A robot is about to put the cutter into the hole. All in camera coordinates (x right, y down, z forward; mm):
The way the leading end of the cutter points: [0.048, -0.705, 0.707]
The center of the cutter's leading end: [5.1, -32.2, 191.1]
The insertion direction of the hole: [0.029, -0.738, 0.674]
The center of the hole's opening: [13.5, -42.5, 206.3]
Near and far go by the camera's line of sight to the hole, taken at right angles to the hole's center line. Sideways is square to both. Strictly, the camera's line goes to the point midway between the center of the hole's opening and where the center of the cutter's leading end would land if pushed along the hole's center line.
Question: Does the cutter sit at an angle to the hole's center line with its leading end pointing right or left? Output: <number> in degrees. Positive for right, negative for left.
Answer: 1
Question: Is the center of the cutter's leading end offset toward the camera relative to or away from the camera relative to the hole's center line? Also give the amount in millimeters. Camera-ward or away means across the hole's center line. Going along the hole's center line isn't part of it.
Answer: Toward, 5 mm
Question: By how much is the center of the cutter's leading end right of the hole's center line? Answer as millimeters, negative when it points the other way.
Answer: -8
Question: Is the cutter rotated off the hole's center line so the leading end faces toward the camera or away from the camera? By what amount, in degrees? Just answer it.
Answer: Away, 3°
